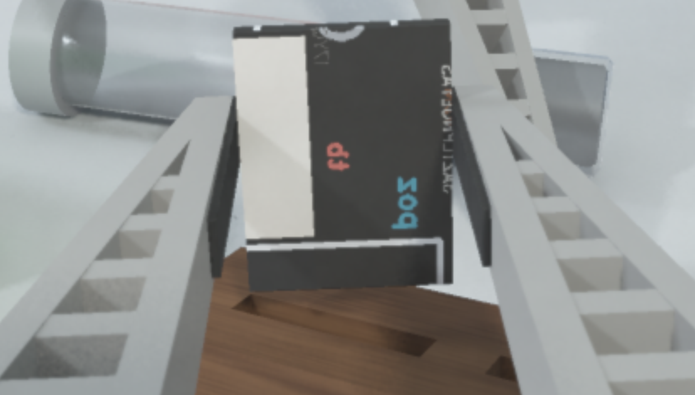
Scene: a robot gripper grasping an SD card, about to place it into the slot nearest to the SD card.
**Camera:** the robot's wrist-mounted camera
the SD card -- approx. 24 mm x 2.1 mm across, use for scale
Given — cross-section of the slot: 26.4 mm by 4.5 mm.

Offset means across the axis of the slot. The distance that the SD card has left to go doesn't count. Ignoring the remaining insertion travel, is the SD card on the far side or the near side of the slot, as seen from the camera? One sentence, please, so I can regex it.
It is on the near side.
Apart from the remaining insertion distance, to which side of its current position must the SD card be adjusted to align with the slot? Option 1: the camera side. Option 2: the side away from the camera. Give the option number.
2
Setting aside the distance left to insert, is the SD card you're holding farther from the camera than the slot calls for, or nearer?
Nearer
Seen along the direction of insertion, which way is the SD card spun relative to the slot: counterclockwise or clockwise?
It's spun counterclockwise.
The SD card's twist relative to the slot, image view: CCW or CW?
CCW
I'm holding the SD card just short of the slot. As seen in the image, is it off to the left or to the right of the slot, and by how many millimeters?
To the right, 2.6 mm
